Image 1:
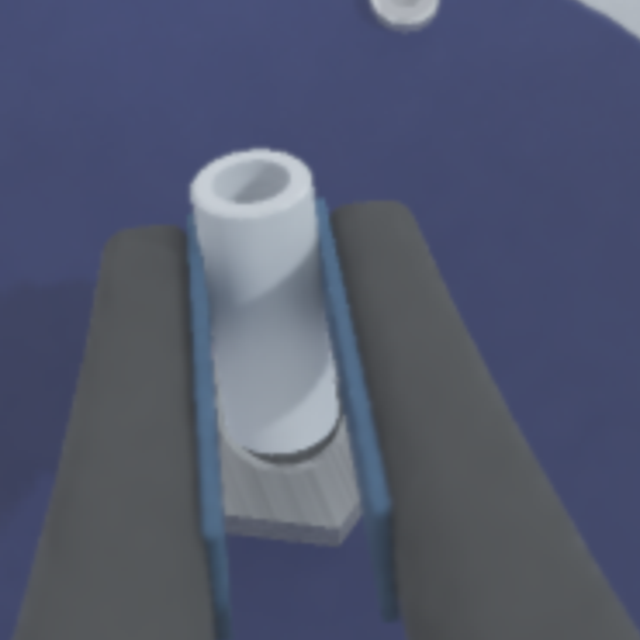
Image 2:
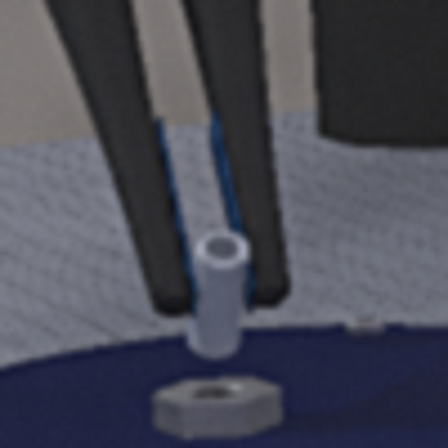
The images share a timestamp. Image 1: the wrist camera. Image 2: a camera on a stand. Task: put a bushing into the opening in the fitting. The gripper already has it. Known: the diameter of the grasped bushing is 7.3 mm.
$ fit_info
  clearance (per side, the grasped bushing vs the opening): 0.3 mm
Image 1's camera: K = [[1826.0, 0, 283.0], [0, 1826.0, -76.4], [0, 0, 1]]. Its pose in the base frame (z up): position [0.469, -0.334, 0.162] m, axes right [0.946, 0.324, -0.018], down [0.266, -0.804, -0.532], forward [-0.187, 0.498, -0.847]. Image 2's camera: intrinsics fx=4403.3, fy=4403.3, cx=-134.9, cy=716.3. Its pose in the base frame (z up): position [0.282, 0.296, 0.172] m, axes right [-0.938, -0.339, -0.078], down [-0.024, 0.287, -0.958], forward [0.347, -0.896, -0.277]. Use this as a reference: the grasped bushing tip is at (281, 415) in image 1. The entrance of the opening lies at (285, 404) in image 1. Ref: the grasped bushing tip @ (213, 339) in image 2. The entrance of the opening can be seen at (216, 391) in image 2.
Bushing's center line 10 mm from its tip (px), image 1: (264, 288)
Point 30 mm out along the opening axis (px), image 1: (275, 234)
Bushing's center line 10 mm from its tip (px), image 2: (218, 288)
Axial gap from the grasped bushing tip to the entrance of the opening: 6.9 mm
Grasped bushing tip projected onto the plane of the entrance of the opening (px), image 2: (215, 387)
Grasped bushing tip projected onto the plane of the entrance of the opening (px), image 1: (283, 446)

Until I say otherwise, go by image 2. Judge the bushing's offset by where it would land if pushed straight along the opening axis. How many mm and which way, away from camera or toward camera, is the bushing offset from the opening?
2.9 mm away from the camera.

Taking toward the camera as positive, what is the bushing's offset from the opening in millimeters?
-2.9 mm

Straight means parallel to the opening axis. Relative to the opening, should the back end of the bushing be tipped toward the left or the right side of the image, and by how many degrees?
Toward the left side, 7 degrees

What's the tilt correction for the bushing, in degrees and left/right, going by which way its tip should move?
7° right

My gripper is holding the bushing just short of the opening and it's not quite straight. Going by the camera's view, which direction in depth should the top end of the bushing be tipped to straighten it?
Away from the camera

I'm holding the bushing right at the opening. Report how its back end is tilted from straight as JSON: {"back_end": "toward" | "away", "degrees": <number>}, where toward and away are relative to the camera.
{"back_end": "toward", "degrees": 33}
